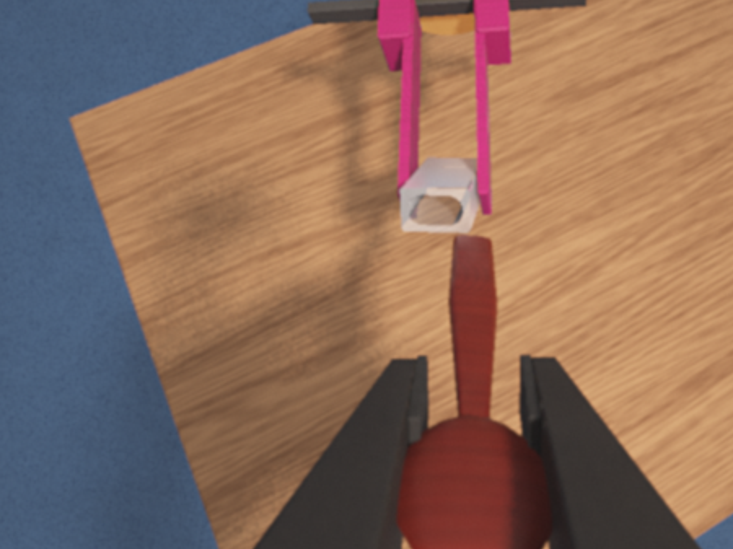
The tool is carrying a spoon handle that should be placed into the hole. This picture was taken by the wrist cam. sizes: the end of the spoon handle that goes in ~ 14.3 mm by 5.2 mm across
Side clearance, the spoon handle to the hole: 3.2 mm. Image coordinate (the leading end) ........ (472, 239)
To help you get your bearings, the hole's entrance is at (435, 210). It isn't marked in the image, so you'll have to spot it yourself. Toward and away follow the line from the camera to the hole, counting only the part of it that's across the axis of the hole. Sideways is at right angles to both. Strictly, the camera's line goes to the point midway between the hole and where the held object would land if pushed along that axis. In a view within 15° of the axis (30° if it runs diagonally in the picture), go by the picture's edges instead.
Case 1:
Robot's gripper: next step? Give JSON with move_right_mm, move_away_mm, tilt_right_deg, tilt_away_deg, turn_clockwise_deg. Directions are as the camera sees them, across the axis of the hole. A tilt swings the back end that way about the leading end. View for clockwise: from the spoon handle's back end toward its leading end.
{"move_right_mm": -16.9, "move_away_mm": -4.1, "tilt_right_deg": -6, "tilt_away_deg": 3, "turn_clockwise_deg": -6}

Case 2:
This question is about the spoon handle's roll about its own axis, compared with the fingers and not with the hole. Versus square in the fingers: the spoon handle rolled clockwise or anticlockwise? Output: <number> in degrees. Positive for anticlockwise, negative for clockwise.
-6
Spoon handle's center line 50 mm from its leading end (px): (472, 292)
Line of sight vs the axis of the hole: 19°
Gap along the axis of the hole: 0.6 mm
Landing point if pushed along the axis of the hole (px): (472, 238)
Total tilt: 7°
